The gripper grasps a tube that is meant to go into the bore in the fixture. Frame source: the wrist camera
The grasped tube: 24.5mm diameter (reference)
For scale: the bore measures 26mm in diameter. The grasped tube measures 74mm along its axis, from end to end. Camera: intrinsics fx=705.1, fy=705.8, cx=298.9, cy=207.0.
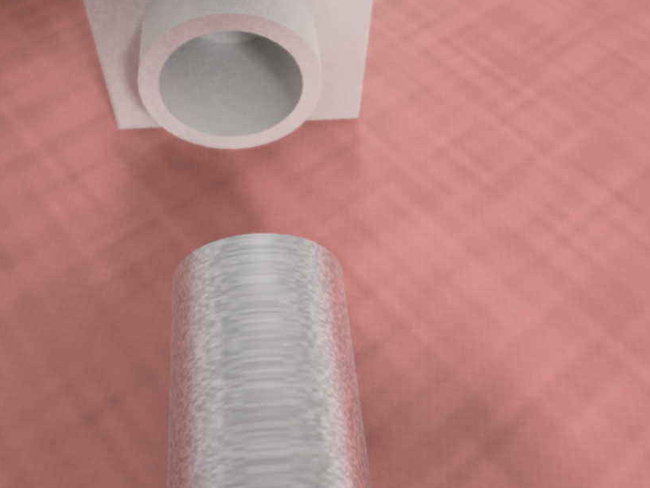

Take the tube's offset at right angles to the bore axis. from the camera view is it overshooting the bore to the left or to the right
to the right
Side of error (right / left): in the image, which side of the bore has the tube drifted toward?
Right
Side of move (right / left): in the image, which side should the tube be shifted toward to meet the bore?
Left
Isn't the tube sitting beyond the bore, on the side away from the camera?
No
